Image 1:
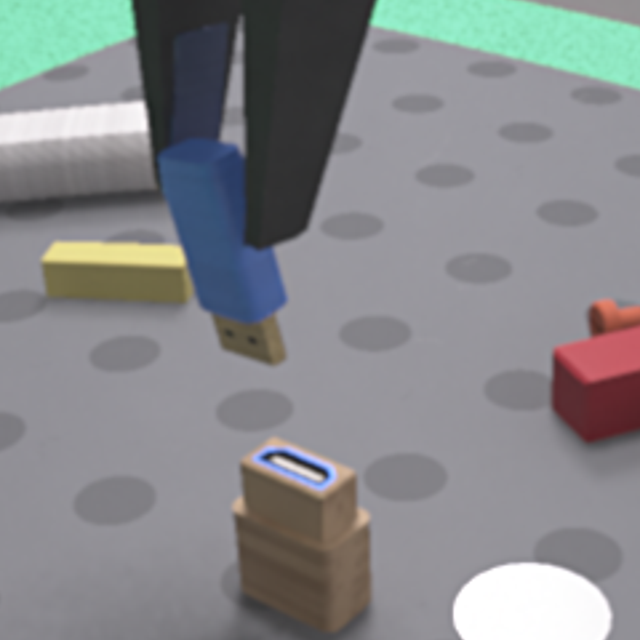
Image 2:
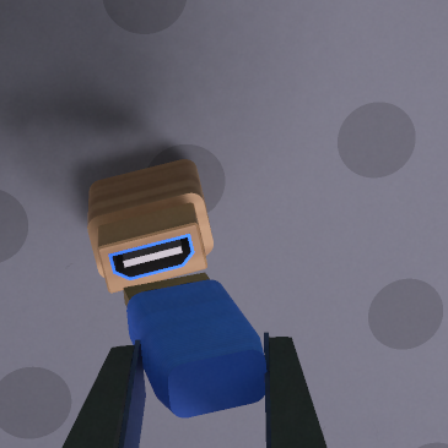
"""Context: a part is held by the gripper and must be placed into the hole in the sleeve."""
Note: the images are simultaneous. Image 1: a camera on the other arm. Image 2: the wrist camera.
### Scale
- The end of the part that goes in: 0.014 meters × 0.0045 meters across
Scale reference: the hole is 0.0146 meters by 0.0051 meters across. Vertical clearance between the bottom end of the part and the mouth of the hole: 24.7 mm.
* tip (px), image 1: [257, 352]
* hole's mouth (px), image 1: [297, 465]
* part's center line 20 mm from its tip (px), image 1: [225, 245]
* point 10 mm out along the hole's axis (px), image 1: [294, 417]
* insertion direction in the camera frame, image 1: [0.06, 0.78, 0.62]
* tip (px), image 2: [165, 292]
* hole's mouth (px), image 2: [152, 258]
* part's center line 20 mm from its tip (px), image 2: [191, 337]
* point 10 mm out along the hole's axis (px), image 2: [155, 282]
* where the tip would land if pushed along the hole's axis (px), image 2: [159, 230]
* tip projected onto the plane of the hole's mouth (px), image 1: [267, 474]

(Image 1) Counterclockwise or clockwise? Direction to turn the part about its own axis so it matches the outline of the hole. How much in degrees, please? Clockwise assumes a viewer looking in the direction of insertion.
8° counterclockwise

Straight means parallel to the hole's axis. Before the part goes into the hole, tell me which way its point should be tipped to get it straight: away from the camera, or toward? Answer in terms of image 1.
Away

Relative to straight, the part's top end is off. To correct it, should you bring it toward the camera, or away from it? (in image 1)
toward

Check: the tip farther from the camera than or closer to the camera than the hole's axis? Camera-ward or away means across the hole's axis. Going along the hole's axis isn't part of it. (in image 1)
closer

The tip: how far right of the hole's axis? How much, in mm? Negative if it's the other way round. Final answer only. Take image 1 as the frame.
-5.3

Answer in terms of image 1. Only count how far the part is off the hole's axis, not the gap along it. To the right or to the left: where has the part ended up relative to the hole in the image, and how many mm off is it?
To the left, 5.3 mm

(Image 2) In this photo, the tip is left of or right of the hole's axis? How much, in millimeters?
1.7 mm right
